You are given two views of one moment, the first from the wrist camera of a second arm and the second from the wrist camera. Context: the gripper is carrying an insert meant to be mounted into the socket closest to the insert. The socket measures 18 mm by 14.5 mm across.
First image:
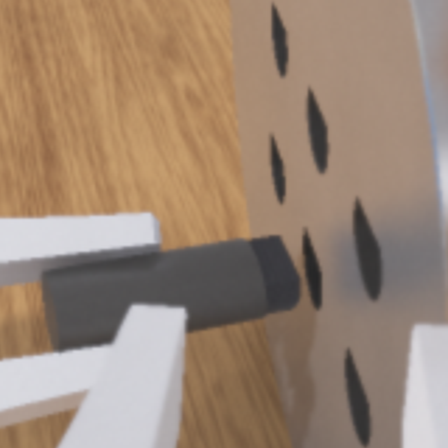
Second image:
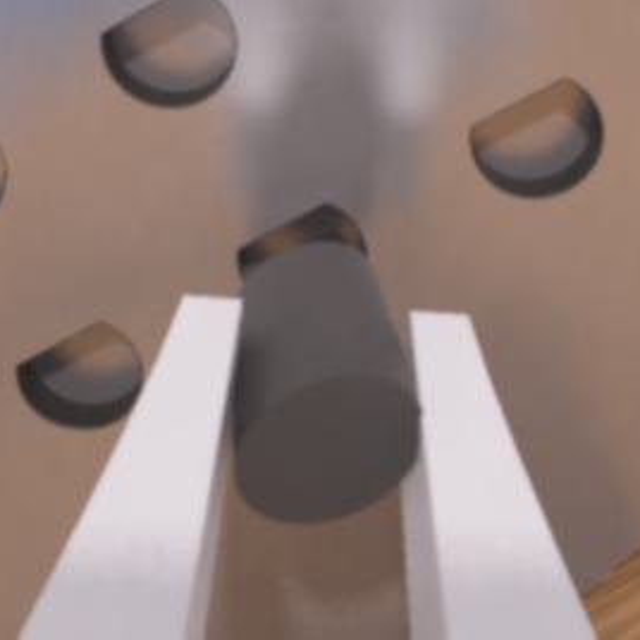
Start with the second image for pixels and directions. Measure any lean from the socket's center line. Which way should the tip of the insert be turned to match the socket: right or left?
Right
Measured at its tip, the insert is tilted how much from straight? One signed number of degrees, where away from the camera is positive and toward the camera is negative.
+8°
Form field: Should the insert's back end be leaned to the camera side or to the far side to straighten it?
The back end should be leaned 8° to the far side.
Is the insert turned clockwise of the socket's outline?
Yes.
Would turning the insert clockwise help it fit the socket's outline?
No.
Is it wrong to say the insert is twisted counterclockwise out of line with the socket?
Yes
